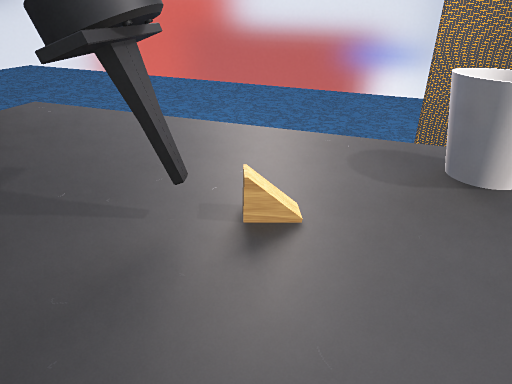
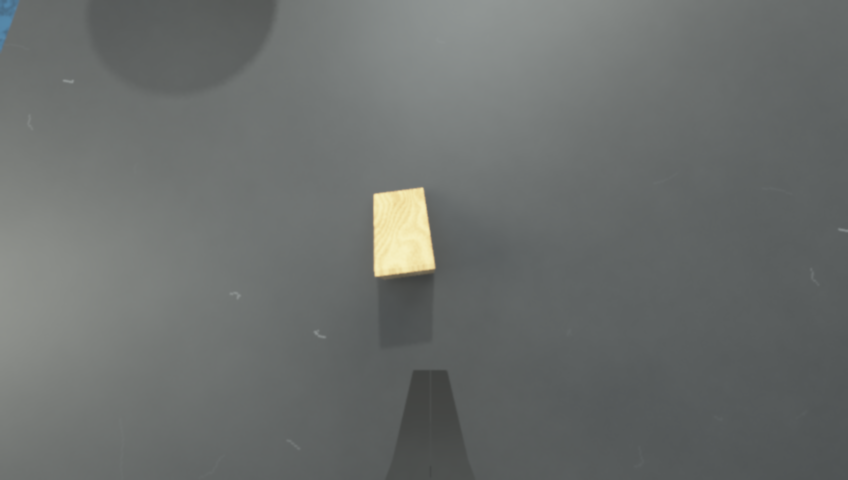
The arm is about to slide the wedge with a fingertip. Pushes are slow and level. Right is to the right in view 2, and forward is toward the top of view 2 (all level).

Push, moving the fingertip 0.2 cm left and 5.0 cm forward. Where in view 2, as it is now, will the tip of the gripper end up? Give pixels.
(424, 241)

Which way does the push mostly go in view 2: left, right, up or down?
up

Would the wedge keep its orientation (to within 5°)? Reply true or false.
false
